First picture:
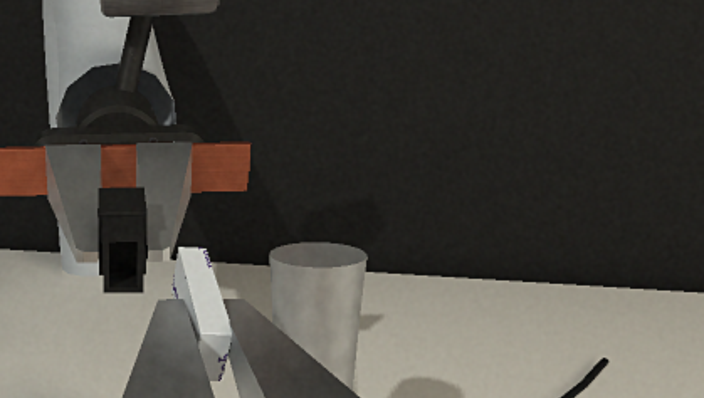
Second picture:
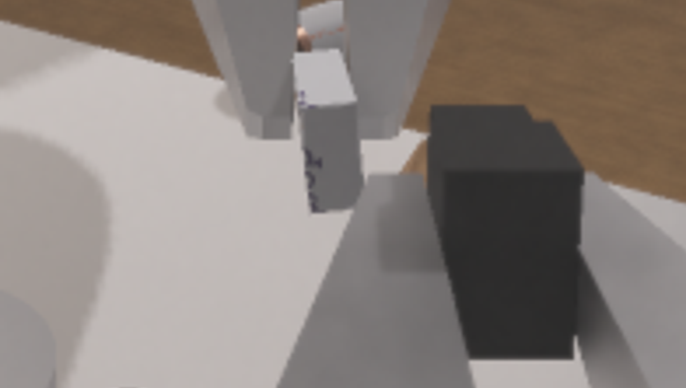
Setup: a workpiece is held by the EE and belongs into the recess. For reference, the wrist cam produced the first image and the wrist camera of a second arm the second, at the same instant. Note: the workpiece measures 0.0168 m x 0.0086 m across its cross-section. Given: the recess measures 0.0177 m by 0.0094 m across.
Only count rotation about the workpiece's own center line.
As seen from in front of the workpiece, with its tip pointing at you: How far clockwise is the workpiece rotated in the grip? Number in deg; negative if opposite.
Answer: -6
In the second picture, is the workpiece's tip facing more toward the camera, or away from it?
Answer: toward
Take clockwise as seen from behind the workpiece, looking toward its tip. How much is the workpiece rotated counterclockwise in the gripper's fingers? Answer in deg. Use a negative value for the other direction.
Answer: -6
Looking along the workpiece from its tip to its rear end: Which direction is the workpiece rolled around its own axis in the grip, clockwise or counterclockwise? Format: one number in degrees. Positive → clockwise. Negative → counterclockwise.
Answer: -6
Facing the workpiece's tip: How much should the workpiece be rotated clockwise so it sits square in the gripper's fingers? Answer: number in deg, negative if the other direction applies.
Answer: 6
